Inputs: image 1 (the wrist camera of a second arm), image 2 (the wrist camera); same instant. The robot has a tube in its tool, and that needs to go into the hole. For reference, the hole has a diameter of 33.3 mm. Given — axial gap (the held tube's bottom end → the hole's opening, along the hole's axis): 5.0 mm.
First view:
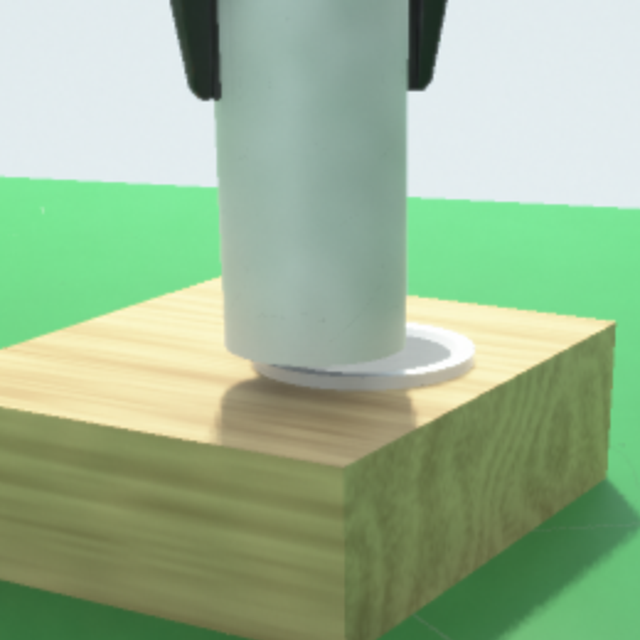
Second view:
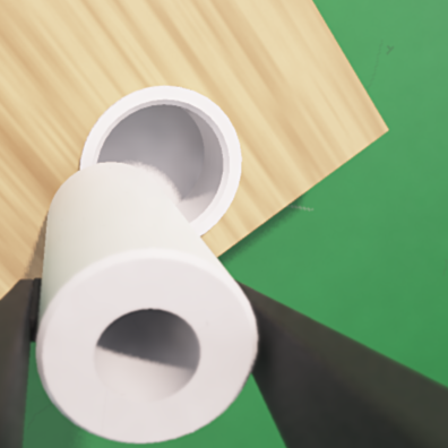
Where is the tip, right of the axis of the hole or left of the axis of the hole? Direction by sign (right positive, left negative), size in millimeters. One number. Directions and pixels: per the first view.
-8.6

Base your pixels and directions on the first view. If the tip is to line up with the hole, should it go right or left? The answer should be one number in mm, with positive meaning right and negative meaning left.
+8.6

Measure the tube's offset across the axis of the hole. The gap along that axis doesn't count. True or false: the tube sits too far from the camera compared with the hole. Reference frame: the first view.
False

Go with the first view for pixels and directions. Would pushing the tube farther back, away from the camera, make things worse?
No
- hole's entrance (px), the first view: [362, 347]
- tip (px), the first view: [315, 342]
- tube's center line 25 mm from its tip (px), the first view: [312, 197]
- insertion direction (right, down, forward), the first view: [0.00, 0.89, 0.45]
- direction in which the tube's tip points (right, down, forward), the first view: [0.00, 0.89, 0.45]
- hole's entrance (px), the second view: [160, 172]
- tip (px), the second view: [108, 225]
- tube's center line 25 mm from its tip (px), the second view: [117, 256]
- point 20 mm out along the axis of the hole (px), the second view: [174, 188]
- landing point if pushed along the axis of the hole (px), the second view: [107, 220]
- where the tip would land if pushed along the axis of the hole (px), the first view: [316, 370]

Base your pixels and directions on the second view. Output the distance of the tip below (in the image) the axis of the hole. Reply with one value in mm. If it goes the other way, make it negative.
+12.6

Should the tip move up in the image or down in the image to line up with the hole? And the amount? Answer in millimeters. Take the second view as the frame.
12.6 mm up
